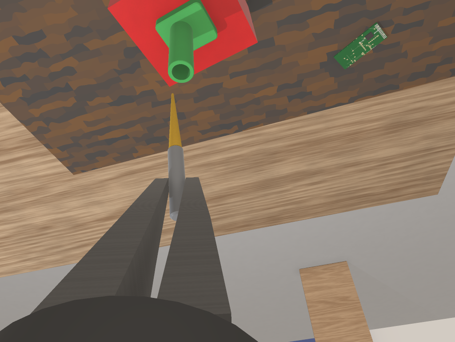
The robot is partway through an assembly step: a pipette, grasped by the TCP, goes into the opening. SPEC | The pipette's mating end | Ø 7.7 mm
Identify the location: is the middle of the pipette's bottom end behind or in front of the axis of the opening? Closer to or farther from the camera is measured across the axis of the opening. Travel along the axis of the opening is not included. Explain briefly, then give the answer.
Tip at x=172, y=94, opening at x=181, y=72
Gap along the axis ≈ 31.6 mm
Pushed straight in, it lands at x=173, y=66
Its miss has a component of 4.8 px toward the viewer
Scale that way ≈ 1.2 px/mm
Offset = 4.8 / 1.2 = 4.0 mm
=> In front
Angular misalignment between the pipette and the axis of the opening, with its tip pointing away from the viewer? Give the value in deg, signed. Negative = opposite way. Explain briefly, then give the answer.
Tip at x=172, y=94
50 mm back along its center line: x=175, y=149
If it were straight, that would be at x=170, y=149
The difference has a component of 0.7 px away from the viewer
At about 1.22 px/mm, that's 0.7 / 1.22 = 0.6 mm
Its tail end leans asin(0.6 / 50) = 1° that way, so its tip points toward the viewer
=> -1
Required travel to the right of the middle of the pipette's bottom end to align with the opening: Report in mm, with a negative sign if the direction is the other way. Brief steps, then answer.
Tip at x=172, y=94, opening at x=181, y=72
Gap along the axis ≈ 31.6 mm
Pushed straight in, it lands at x=173, y=66
Its miss has a component of 7.7 px to the left
Scale that way ≈ 1.4 px/mm
Offset = 7.7 / 1.4 = 5.5 mm
=> 5.5
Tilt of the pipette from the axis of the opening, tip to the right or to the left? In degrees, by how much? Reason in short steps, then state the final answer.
Tip at x=172, y=94
50 mm back along its center line: x=175, y=149
If it were straight, that would be at x=170, y=149
The difference has a component of 4.7 px to the right
At about 1.79 px/mm, that's 4.7 / 1.79 = 2.6 mm
Its tail end leans asin(2.6 / 50) = 3° that way, so its tip points to the left
=> 3° left
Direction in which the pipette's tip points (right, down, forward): [-0.13, -0.77, 0.62]
